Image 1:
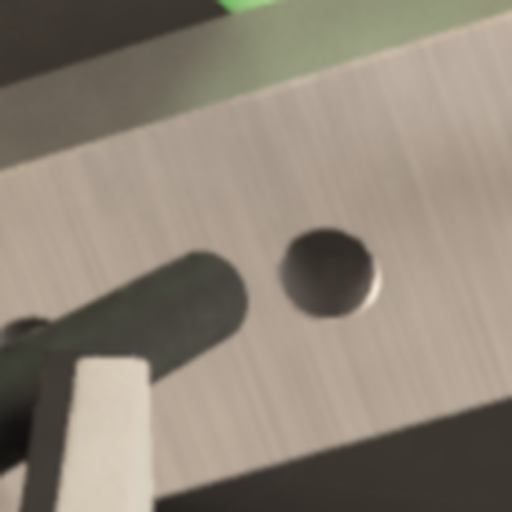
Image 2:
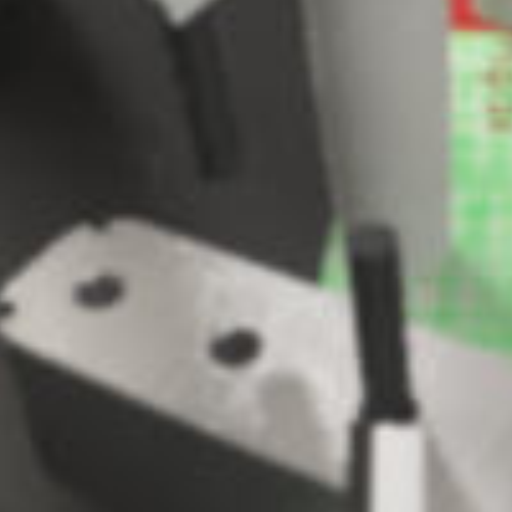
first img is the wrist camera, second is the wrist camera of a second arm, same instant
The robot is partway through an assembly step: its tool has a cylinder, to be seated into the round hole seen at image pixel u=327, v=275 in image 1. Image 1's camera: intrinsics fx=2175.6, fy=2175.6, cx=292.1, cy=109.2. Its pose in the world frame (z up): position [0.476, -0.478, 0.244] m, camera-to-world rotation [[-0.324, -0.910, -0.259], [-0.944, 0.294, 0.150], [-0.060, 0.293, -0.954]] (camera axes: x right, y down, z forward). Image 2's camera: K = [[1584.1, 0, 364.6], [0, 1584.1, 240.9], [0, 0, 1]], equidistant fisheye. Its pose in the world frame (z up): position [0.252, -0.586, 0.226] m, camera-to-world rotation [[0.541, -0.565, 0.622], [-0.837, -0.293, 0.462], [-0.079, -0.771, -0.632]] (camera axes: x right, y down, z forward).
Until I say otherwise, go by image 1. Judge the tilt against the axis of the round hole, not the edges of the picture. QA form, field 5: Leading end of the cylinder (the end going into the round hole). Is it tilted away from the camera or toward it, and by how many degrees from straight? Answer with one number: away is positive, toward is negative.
3°
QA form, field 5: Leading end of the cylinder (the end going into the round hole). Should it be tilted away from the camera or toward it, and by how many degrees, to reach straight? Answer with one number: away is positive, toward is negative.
-3°
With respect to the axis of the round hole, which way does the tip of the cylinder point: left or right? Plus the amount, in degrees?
Right, 21°
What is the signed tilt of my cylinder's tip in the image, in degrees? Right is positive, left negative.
21°
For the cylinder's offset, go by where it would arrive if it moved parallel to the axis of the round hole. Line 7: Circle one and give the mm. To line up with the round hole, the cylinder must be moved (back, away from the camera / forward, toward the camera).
Back, away from the camera, 7 mm
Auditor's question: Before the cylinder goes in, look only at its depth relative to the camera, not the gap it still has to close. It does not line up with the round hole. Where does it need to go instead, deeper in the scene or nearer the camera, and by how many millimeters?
Deeper in the scene, 7 mm
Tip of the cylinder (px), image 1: (204, 297)
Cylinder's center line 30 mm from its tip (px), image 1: (30, 393)
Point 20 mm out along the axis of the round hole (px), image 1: (318, 354)
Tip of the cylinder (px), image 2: (224, 174)
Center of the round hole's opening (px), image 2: (235, 347)
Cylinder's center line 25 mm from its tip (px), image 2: (190, 34)
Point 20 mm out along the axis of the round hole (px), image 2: (219, 260)
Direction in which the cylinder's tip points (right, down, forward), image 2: [0.20, 0.92, 0.32]
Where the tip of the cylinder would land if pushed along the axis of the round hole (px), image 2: (245, 298)
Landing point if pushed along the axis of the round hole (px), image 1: (232, 191)
